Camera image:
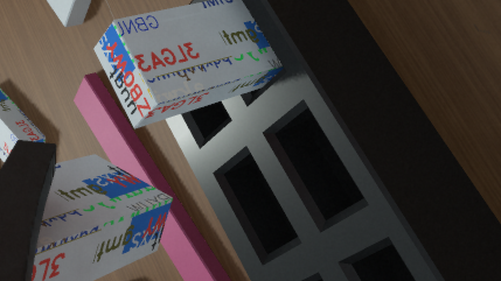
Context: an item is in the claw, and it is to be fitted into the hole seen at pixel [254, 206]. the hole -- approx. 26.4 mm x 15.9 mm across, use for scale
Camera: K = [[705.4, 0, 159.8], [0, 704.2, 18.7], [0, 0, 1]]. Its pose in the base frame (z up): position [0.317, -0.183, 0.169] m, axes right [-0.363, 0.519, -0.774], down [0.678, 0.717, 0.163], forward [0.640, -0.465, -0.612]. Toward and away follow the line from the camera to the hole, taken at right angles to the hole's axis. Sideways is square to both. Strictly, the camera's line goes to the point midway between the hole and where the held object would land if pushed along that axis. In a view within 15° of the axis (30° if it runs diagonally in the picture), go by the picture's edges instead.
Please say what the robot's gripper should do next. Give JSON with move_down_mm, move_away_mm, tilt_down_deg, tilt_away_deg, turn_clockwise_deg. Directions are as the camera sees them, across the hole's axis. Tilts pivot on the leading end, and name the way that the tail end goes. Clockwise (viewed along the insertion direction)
{"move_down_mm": 14.3, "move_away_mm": 13.8, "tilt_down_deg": 1, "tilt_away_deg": 20, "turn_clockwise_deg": 36}
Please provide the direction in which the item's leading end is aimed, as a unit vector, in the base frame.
[0.34, -0.09, -0.94]
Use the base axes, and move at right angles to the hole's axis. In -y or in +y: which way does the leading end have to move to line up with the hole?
+y
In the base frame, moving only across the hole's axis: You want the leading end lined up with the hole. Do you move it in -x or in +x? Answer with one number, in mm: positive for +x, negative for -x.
17.5
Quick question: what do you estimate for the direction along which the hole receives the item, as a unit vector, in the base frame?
[0.00, 0.00, -1.00]
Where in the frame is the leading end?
(125, 200)
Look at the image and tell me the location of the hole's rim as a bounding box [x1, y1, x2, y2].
[218, 154, 294, 257]
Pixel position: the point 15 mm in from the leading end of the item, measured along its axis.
(85, 214)
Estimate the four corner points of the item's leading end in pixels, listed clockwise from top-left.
(95, 153), (173, 197), (157, 250), (82, 203)
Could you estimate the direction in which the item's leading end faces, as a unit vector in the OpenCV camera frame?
[0.56, 0.01, 0.83]
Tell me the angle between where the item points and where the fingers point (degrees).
36.6
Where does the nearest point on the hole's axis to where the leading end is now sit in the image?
(121, 268)
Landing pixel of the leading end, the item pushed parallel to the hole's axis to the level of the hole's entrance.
(262, 146)
